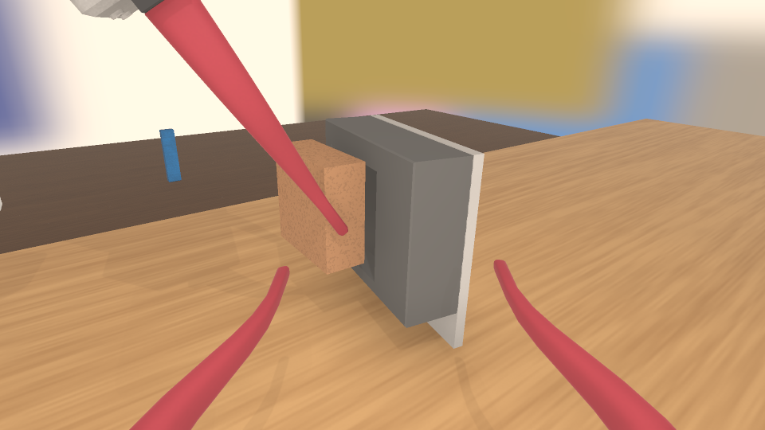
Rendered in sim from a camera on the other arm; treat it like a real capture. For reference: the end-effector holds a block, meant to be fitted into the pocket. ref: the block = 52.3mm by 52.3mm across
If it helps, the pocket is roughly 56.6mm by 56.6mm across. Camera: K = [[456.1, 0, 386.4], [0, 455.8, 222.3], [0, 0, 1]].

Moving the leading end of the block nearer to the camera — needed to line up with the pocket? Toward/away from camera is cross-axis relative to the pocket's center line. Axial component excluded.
Yes
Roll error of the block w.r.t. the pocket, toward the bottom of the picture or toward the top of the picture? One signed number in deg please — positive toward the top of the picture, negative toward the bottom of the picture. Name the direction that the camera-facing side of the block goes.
0
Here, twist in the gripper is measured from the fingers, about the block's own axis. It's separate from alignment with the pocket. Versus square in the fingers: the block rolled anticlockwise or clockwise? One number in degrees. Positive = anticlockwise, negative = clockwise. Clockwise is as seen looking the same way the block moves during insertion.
0
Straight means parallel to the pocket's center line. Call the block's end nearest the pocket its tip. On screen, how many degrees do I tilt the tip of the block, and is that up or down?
3°, down
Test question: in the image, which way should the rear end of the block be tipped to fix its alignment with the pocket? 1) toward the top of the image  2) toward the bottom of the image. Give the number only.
1
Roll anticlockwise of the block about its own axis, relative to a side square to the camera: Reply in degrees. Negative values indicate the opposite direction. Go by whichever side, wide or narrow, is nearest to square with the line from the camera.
-23
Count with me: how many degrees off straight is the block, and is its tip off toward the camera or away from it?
8 degrees, away from the camera.
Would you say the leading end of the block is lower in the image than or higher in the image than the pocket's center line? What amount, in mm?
Higher, 6.7 mm
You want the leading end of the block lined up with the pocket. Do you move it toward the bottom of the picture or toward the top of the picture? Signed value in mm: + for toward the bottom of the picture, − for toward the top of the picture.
6.7
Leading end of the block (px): (337, 198)
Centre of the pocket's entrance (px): (351, 209)
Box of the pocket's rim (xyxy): [330, 144, 376, 282]
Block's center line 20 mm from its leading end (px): (302, 206)
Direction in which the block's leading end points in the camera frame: [0.81, -0.21, 0.55]
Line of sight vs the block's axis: 62°
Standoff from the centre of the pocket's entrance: 5.6 mm
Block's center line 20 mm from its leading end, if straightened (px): (299, 204)
